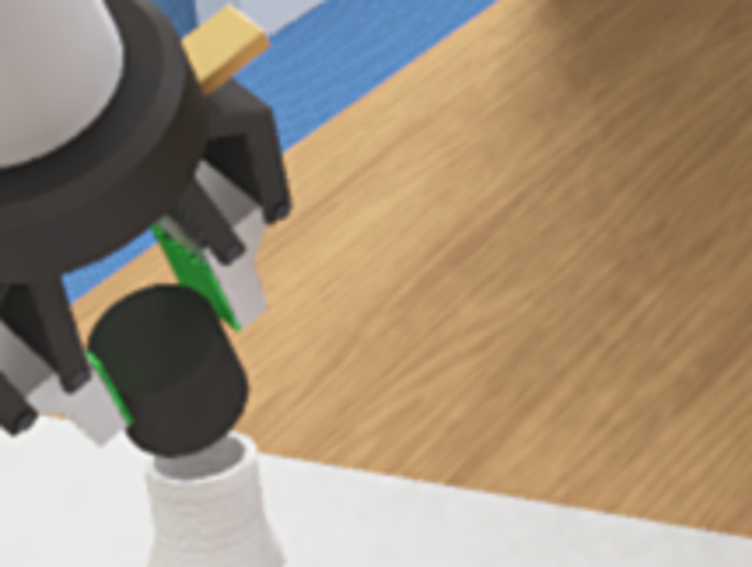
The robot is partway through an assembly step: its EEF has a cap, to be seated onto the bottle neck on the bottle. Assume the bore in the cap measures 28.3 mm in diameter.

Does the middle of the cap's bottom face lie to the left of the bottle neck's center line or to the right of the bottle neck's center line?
Left
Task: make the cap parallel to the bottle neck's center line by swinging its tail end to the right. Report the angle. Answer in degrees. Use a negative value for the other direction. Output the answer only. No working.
12
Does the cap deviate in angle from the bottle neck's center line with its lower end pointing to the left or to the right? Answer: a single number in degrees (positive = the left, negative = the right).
-12
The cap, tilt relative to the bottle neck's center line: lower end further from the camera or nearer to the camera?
Further
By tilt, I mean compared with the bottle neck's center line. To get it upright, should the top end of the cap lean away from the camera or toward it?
away
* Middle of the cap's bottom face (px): (185, 402)
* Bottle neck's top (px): (199, 456)
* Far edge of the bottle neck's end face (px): (196, 431)
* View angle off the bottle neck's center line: 61 deg
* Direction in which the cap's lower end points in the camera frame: [0.13, 0.67, 0.73]
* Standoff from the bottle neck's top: 15.0 mm
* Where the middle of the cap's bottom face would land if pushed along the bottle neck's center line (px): (193, 456)
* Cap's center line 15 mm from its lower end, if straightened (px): (177, 347)
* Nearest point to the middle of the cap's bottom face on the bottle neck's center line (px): (191, 402)
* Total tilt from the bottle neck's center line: 27 deg
